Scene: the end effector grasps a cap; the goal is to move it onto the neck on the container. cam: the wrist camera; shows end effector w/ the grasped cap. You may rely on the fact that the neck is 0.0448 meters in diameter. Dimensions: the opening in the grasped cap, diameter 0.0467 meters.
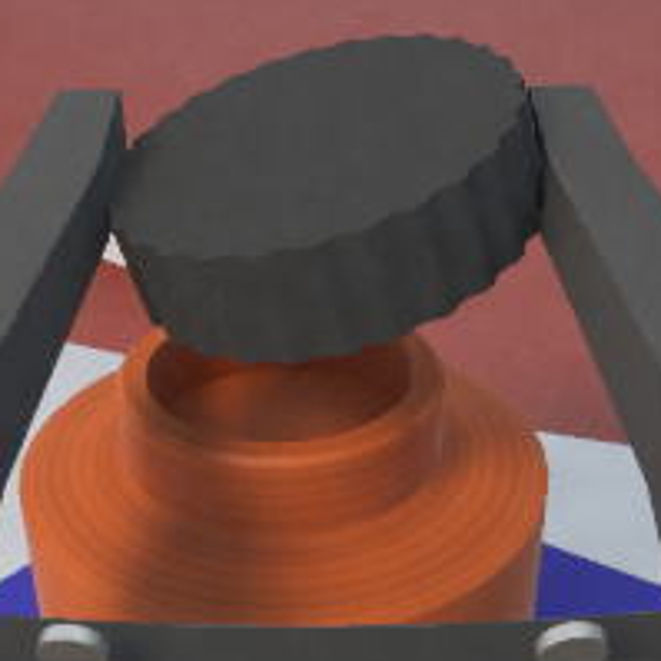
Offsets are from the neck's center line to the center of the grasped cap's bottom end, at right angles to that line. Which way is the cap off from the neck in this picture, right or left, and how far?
Right, 8.1 mm
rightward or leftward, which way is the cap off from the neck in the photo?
rightward
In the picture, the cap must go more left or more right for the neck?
More left
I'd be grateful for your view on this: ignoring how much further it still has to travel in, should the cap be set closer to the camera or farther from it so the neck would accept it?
farther
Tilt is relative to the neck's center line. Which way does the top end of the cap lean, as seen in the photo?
Left
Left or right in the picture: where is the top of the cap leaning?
Left
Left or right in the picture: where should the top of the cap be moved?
Right
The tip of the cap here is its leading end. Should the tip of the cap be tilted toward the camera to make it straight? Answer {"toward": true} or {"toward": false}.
{"toward": true}
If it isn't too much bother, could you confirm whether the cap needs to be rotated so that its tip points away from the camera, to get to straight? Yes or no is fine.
No
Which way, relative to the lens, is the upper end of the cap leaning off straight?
Toward the lens
